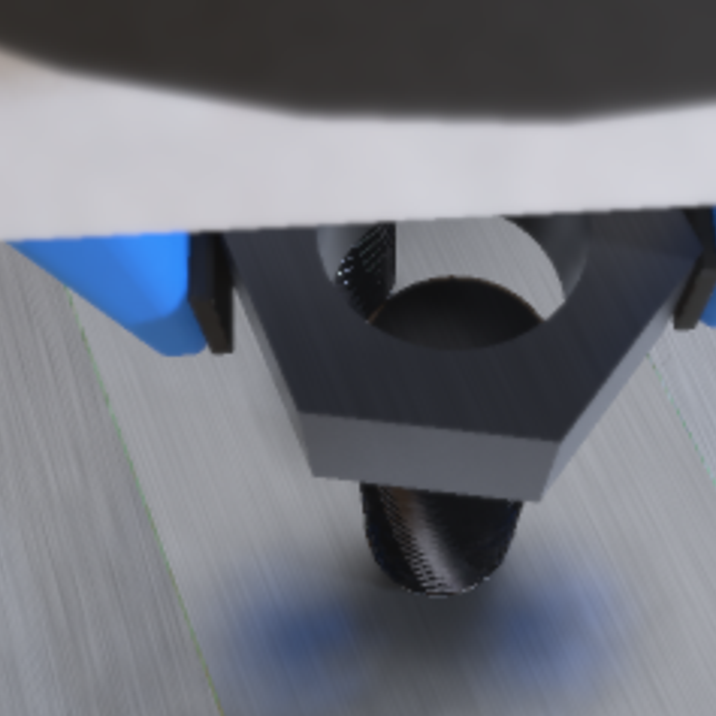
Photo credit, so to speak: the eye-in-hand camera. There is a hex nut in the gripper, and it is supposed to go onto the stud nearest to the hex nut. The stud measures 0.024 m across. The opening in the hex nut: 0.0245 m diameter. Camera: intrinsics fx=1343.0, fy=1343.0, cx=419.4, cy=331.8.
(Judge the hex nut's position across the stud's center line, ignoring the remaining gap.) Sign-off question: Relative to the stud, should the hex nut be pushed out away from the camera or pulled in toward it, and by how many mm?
In toward the camera, 2.9 mm
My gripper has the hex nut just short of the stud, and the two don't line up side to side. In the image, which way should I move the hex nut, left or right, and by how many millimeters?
Right, 1.7 mm
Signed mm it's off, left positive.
1.7 mm
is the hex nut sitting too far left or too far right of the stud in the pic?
too far left
